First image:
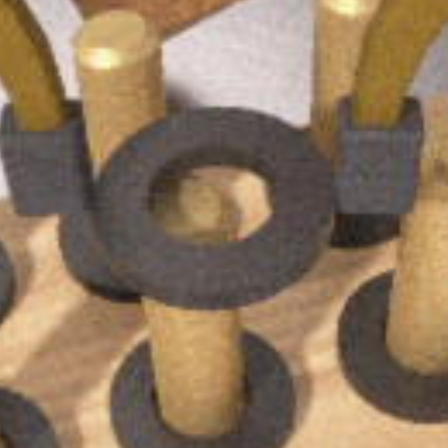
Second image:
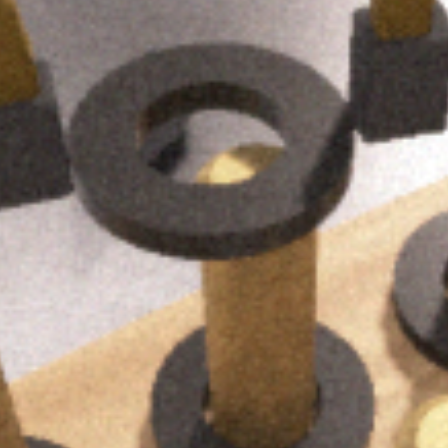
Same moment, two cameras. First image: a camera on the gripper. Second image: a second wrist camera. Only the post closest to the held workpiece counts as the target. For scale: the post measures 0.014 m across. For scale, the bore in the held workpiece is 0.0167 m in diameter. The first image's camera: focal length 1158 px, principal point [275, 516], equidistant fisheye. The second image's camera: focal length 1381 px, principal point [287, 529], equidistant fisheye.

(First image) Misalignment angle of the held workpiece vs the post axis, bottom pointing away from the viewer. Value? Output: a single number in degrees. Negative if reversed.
3

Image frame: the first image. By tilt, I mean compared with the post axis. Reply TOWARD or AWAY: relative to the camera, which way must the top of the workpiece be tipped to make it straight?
AWAY

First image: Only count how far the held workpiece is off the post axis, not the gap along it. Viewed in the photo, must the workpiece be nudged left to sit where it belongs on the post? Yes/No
Yes

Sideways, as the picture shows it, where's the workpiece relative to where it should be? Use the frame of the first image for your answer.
Too far right

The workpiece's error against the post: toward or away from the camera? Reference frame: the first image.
Toward

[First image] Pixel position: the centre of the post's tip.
[182, 206]

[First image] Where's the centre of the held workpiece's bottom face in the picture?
[214, 214]

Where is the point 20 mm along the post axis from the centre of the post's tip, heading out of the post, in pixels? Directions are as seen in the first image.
[172, 94]

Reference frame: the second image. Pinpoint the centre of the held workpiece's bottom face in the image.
[212, 159]

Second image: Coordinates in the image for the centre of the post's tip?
[256, 176]

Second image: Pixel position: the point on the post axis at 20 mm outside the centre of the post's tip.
[252, 44]

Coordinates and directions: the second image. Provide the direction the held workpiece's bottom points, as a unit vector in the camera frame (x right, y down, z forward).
[-0.02, 0.51, 0.86]

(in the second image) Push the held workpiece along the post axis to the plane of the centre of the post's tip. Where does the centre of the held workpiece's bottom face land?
[212, 166]

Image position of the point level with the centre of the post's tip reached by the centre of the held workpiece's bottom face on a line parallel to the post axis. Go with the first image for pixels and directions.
[215, 220]
